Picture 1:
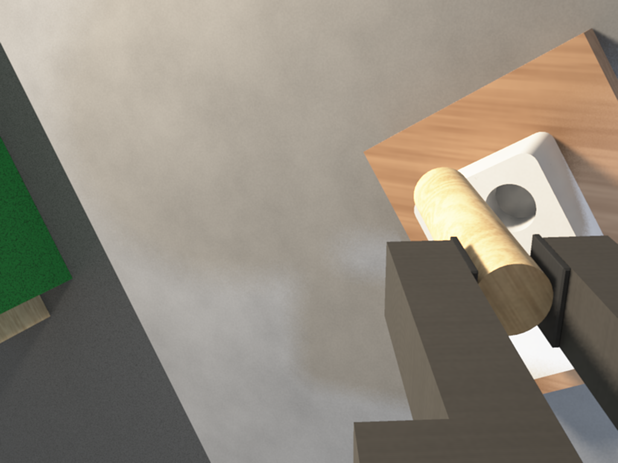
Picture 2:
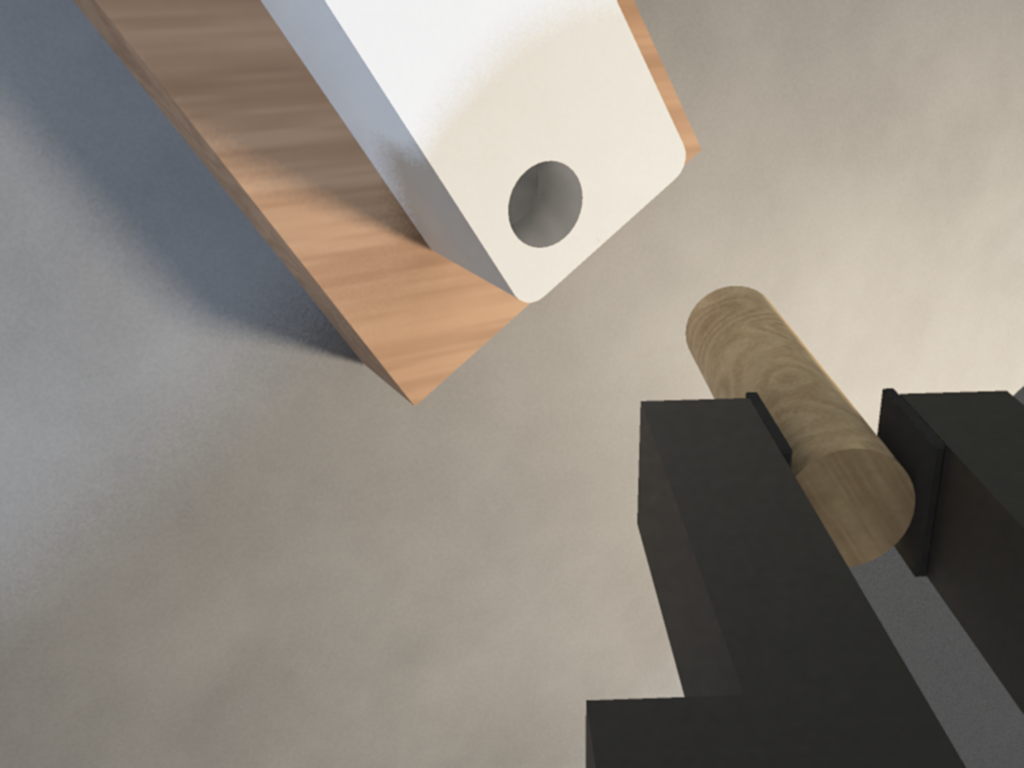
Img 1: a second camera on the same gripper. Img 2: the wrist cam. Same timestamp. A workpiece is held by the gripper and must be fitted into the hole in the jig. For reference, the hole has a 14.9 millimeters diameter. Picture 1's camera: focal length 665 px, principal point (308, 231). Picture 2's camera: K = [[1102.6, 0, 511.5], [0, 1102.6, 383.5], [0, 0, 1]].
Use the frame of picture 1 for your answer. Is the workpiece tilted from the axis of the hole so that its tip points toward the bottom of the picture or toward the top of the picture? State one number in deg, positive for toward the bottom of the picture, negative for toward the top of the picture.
-2
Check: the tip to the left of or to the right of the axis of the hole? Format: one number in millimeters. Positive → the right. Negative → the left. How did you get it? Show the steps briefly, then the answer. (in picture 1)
Tip at (442, 194), hole at (510, 208)
Gap along the axis ≈ 36.1 mm
Pushed straight in, it lands at (477, 162)
Its miss has a component of 37.7 px to the left
Scale that way ≈ 3.43 px/mm
Offset = 37.7 / 3.43 = 11.0 mm
Answer: -11.0
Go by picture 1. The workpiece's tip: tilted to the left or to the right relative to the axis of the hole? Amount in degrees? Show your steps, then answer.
Tip at (442, 194)
50 mm back along its center line: (501, 284)
If it were straight, that would be at (365, 264)
The difference has a component of 128.1 px to the right
At about 5.32 px/mm, that's 128.1 / 5.32 = 24.1 mm
Its rear end leans asin(24.1 / 50) = 29° that way, so its tip points to the left
Answer: 29 degrees left
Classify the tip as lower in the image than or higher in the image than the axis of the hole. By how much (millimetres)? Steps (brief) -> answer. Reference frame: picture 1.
Tip at (442, 194), hole at (510, 208)
Gap along the axis ≈ 36.1 mm
Pushed straight in, it lands at (477, 162)
Its miss has a component of 41.5 px toward the top of the picture
Scale that way ≈ 3.25 px/mm
Offset = 41.5 / 3.25 = 12.8 mm
Answer: 12.8 mm higher
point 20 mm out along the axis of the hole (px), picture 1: (495, 229)
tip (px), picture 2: (732, 330)
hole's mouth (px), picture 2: (546, 204)
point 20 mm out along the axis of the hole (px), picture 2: (615, 233)
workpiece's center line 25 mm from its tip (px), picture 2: (773, 393)
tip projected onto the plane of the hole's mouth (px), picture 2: (597, 267)
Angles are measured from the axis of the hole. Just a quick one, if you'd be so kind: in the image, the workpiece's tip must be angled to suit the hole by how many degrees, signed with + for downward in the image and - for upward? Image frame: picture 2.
+11°
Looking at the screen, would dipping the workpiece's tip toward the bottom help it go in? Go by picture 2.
Yes
